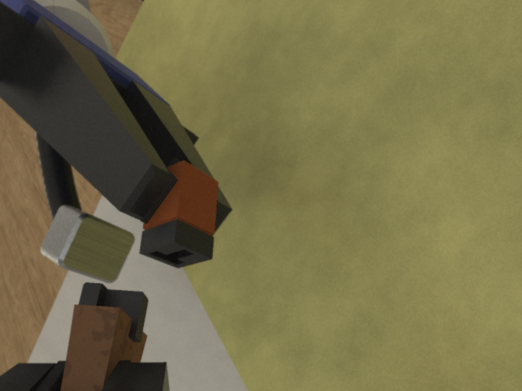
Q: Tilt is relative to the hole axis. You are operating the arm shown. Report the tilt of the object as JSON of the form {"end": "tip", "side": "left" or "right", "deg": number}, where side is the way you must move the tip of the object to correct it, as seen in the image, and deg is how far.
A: {"end": "tip", "side": "left", "deg": 3}
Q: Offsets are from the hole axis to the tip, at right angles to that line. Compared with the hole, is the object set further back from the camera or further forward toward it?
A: Further forward
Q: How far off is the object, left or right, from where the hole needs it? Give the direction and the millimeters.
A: 11 mm left
